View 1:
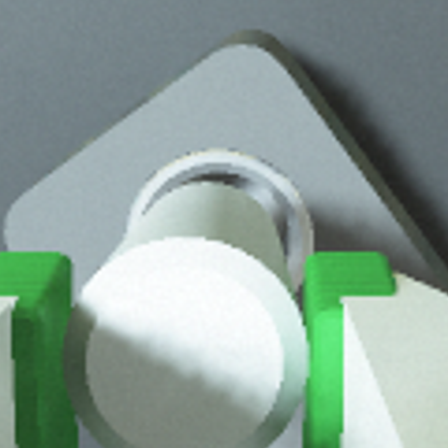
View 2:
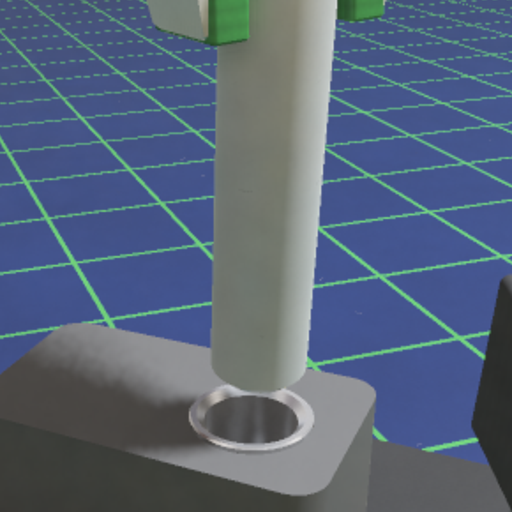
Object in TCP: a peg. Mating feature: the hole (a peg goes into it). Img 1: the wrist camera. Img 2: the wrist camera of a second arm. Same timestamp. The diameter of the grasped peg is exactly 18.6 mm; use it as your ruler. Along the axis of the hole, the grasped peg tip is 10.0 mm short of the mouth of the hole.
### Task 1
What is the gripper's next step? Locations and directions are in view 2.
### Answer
Swing the peg's back end 6.5° away from the viewer, pivoting on its tip. Shift the peg 1.1 mm to the left. Then push it straight in.
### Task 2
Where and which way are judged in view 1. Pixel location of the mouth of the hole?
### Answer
[219, 243]
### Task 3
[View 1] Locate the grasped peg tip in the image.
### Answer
[207, 254]
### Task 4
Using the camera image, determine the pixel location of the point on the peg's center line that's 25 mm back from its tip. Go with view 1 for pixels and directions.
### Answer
[202, 277]
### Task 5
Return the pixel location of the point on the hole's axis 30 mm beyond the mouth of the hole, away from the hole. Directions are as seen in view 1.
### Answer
[204, 297]
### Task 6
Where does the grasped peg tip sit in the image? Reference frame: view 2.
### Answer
[257, 370]
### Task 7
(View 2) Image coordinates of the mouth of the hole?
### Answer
[251, 413]
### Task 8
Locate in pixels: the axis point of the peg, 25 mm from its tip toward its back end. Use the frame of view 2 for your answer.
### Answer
[263, 260]
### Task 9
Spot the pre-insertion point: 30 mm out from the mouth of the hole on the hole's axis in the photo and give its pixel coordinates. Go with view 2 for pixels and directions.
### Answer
[253, 277]
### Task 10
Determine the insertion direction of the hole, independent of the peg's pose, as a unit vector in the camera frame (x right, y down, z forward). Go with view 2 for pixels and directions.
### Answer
[0.03, 0.90, 0.44]
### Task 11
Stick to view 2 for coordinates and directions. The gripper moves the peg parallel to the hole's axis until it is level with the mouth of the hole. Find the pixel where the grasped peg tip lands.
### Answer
[256, 413]
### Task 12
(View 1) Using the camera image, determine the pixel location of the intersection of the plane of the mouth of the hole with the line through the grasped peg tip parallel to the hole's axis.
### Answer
[212, 238]
